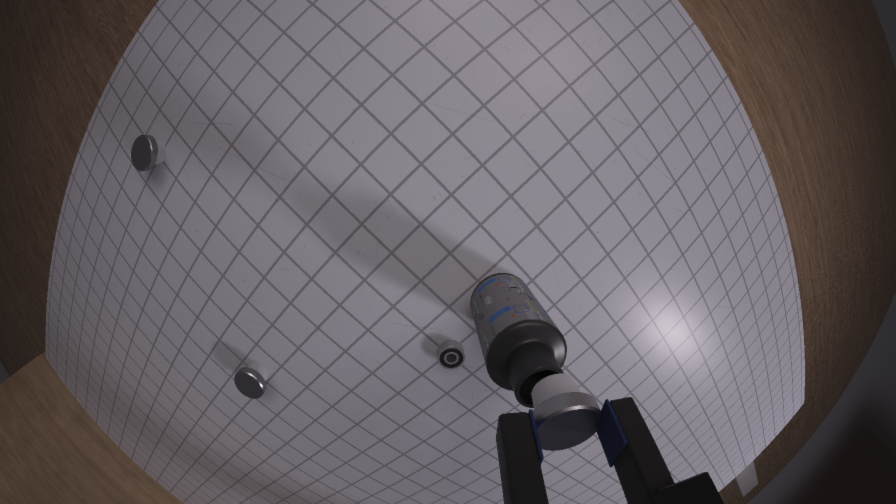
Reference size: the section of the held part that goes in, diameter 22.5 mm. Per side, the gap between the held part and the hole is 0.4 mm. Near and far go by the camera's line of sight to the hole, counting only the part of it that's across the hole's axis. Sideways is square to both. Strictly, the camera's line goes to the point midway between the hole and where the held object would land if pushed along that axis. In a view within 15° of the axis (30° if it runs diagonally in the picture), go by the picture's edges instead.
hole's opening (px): (541, 388)
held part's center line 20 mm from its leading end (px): (564, 423)
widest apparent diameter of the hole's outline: 46 px
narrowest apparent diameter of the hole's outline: 32 px
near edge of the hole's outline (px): (533, 373)
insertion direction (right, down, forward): [-0.05, -0.26, 0.96]
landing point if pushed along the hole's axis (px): (545, 372)
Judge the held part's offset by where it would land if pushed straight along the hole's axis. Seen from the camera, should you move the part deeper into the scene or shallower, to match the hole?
Deeper
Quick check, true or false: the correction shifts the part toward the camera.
False
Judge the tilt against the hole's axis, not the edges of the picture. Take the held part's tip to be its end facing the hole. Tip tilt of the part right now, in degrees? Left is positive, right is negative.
-6°
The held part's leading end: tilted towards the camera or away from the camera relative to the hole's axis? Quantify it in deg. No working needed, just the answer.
towards, 7 deg
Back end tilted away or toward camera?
away
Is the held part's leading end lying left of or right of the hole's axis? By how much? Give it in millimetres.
right, 5.1 mm
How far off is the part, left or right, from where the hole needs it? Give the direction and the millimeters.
5.1 mm right
